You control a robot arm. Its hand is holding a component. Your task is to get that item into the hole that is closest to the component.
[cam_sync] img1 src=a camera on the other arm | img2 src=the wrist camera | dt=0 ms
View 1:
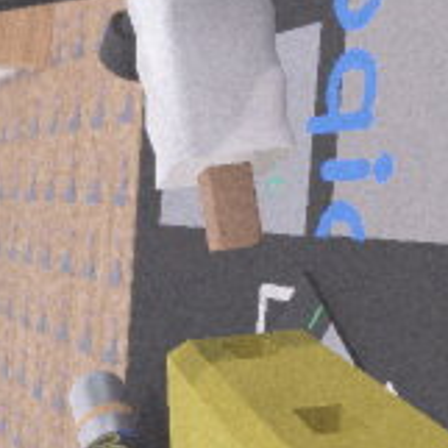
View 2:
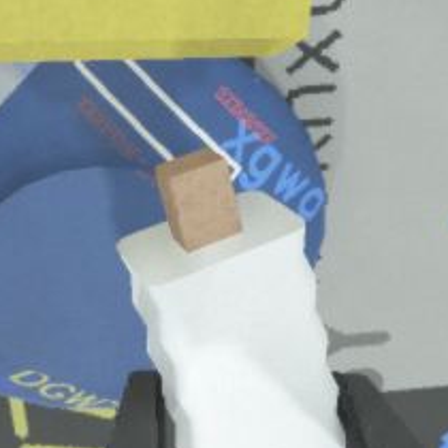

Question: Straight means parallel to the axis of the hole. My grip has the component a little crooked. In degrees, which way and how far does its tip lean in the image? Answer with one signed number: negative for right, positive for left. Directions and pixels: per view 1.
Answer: -8°

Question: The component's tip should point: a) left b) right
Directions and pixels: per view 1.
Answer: a

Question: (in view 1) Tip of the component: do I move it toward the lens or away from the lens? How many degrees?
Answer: Away from the lens, 15°

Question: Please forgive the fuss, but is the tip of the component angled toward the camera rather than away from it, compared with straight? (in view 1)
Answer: Yes

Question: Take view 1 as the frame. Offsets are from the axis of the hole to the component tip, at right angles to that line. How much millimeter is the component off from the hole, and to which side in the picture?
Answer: 1.7 mm to the left

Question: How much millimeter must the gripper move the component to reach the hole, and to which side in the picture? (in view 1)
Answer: 1.7 mm to the right

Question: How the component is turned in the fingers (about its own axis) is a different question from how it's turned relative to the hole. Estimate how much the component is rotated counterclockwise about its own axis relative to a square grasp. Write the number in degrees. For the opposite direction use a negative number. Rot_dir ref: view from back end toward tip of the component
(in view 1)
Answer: -19
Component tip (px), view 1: (235, 245)
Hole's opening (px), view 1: (252, 348)
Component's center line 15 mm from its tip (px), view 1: (214, 118)
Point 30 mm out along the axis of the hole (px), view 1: (246, 91)
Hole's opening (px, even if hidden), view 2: (192, 44)
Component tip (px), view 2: (189, 162)
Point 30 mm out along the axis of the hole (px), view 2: (177, 294)
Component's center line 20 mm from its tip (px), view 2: (227, 315)
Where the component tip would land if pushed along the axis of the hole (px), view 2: (196, 48)
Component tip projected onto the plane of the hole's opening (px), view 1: (238, 350)

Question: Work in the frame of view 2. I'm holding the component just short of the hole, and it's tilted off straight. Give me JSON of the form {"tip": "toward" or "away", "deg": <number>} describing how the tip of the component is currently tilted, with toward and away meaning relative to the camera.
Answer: {"tip": "toward", "deg": 2}

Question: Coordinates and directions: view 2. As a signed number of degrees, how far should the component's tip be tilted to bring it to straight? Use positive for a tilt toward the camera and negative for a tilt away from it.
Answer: -2°
